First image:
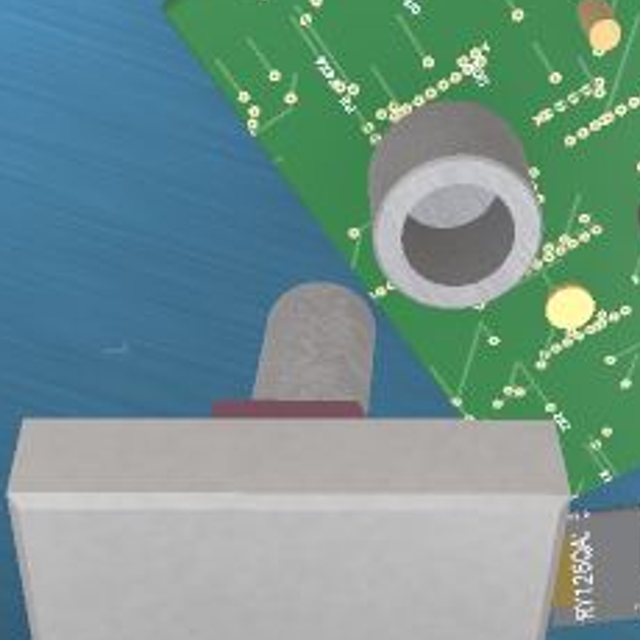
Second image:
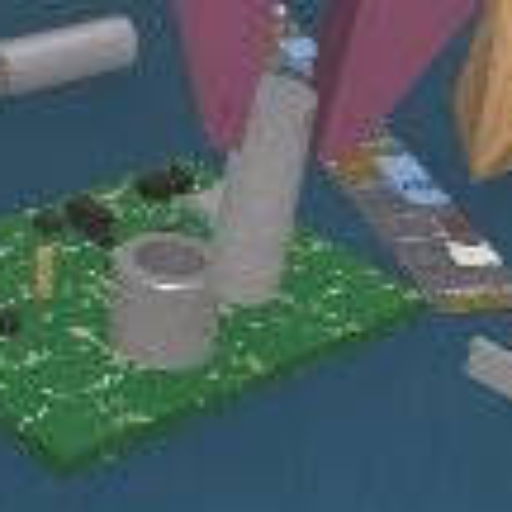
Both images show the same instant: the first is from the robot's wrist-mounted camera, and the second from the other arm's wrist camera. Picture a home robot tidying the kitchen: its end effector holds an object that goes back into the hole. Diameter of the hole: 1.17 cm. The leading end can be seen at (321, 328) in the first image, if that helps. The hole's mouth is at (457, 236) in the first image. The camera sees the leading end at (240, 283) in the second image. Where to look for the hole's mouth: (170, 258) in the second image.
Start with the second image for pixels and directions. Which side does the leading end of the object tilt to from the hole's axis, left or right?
Left
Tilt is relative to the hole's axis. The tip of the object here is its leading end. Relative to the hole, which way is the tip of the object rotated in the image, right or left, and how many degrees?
Left, 4 degrees
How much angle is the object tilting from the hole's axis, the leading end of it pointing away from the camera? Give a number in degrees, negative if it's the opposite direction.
4
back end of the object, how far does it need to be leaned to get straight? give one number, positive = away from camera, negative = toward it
+4°
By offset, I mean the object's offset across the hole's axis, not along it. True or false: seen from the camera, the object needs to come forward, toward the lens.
False
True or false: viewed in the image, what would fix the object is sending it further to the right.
False
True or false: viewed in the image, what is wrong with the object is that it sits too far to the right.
True
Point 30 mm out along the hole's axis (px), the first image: (486, 391)
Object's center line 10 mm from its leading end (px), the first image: (313, 382)
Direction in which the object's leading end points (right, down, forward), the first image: [0.13, -0.62, 0.78]
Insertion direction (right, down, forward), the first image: [0.05, -0.58, 0.81]
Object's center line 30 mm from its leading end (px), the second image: (274, 116)
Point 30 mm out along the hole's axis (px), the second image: (188, 89)
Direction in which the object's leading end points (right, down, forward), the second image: [-0.14, 0.90, 0.42]
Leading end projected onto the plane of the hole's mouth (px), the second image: (237, 306)
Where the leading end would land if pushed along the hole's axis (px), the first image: (321, 309)
